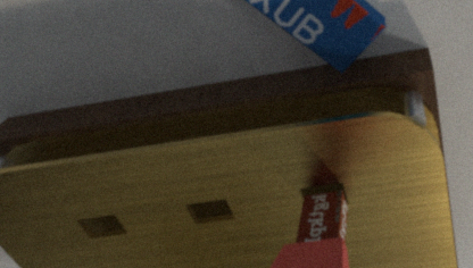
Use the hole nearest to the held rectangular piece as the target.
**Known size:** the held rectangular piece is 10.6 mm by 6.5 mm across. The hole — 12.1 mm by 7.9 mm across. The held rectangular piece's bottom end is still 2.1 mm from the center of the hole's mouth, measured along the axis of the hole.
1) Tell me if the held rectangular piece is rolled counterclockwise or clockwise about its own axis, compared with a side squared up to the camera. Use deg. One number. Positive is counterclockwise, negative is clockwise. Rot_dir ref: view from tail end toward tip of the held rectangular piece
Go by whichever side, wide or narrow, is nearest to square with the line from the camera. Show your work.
Across its tip, its midline runs from (307, 203) to (345, 198)
Square to the camera, that would run from (306, 199) to (345, 203)
So it's rolled about 19° counterclockwise
=> 19
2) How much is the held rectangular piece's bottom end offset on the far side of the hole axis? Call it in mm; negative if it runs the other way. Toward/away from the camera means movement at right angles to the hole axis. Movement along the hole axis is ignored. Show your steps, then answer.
Tip at (326, 201), hole at (324, 196)
Gap along the axis ≈ 2.1 mm
Pushed straight in, it lands at (326, 196)
Its miss has a component of 0.6 px toward the camera
Scale that way ≈ 2.65 px/mm
Offset = 0.6 / 2.65 = 0.2 mm
=> -0.2
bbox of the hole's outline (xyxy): [299, 182, 348, 209]
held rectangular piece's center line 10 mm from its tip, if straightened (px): (322, 228)
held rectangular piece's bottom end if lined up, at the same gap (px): (323, 201)
